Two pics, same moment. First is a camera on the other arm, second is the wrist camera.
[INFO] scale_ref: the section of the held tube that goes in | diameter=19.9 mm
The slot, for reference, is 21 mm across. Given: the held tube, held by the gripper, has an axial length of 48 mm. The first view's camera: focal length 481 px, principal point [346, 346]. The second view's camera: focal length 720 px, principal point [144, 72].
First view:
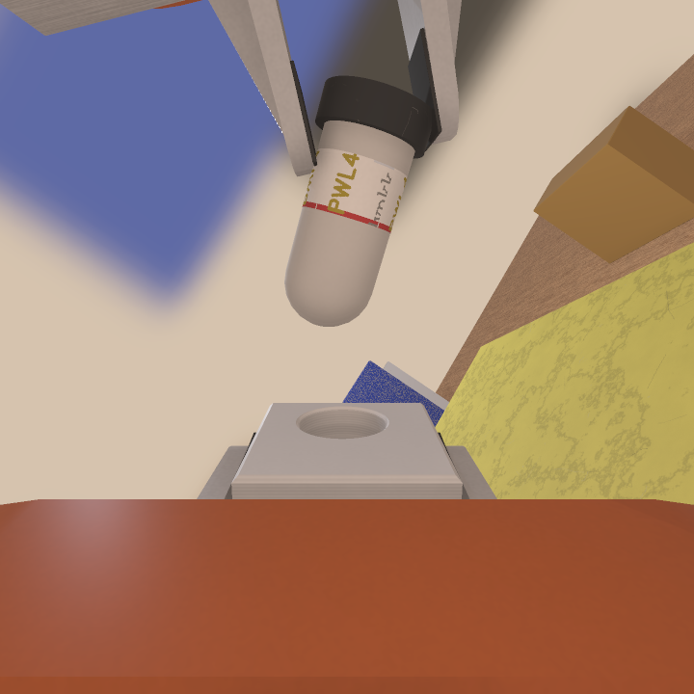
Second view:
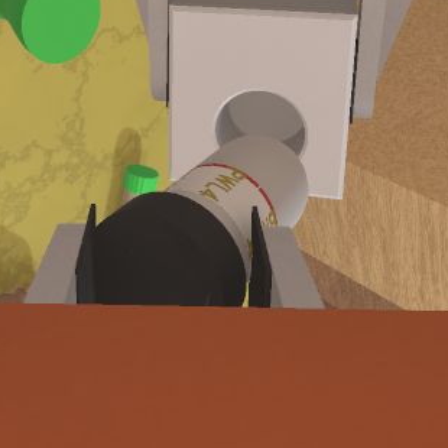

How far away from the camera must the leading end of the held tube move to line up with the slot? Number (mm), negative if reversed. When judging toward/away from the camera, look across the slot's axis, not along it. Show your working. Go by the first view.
The first view: tip at [317, 323], slot at [342, 421]
The second view: tip at [274, 169], slot at [259, 134]
Let g be the gap along the axis, d the offset away from the first view's camera, and s the offset to the right in the first view
s ≈ -5.7 mm
In the first view it looks 21.8 mm out along the axis: 0.94 g + 0.34 d + 0.01 s = 21.8
In the second view it looks 5.8 mm out along the axis: 0.38 g + 0.89 d + 0.25 s = 5.8
Solving: g = 24.0 mm, d = -2.1 mm
=> 2.1

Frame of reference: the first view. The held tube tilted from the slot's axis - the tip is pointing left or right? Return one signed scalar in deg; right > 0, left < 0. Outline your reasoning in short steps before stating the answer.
Tip at [317, 323]
30 mm back along its center line: [354, 191]
If it were straight, that would be at [315, 185]
The difference has a component of 39.1 px right
At about 4.66 px/mm, that's 39.1 / 4.66 = 8.4 mm
Its rear end leans asin(8.4 / 30) = 16° that way, so its tip points left
=> -16

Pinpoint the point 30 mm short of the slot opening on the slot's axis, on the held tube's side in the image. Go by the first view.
[342, 296]

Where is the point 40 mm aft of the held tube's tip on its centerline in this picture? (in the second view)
[178, 260]

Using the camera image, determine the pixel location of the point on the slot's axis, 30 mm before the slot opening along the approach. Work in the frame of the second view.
[241, 189]

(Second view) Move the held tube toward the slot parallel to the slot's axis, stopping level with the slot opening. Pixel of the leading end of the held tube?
[284, 127]

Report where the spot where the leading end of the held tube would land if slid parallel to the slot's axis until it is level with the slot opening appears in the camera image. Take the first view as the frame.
[318, 424]

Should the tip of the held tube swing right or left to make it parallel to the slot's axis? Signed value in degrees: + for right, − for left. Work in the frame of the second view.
-16

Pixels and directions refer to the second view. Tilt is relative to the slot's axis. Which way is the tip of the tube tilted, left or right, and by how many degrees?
Right, 16 degrees
